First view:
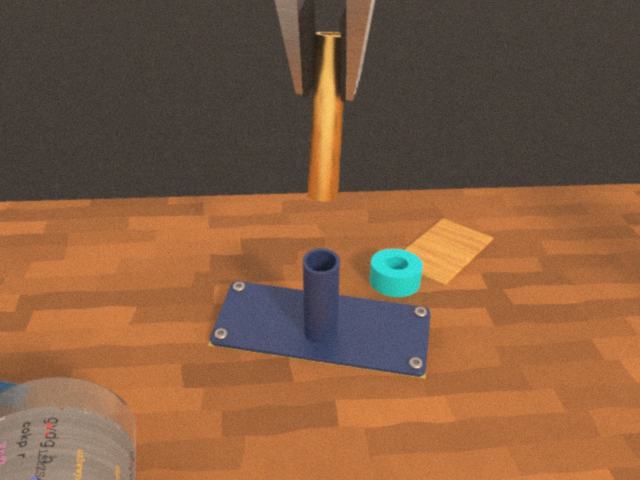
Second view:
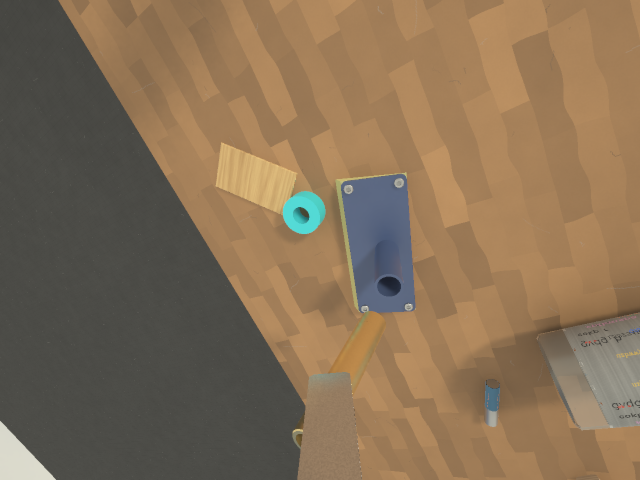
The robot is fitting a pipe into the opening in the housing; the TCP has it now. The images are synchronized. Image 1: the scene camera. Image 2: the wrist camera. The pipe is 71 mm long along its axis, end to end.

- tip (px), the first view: (322, 196)
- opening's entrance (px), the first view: (321, 261)
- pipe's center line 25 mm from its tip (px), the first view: (325, 142)
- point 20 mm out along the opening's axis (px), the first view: (321, 229)
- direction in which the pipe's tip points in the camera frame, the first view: [-0.05, 0.91, 0.40]
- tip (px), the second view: (373, 321)
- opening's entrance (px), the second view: (389, 286)
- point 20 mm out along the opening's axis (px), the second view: (390, 305)
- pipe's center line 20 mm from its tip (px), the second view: (359, 347)
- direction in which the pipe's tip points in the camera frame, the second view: [0.46, -0.42, 0.78]
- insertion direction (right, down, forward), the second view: [0.16, -0.40, 0.90]
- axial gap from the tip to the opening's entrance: 32 mm
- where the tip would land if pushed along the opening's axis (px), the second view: (374, 289)
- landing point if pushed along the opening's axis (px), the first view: (322, 247)

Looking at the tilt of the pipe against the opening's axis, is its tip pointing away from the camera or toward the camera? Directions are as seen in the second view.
toward

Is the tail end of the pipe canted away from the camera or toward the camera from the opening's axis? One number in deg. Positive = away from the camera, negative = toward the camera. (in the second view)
2

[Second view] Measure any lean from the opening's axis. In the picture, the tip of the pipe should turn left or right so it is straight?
left

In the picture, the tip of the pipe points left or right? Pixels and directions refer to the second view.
right

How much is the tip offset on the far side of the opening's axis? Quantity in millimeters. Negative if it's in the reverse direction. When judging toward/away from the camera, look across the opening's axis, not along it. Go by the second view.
2

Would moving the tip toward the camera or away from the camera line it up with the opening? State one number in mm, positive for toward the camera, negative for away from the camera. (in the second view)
2

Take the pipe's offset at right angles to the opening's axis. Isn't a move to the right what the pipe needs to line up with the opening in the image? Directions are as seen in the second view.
Yes

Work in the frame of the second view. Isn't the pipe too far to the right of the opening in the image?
No

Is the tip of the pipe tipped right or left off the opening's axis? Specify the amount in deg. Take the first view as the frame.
3 deg left

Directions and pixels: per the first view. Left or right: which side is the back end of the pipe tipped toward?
Right

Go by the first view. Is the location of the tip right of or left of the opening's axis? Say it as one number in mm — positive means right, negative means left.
0

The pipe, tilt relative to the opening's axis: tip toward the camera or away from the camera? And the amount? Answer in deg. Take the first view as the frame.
18 deg toward
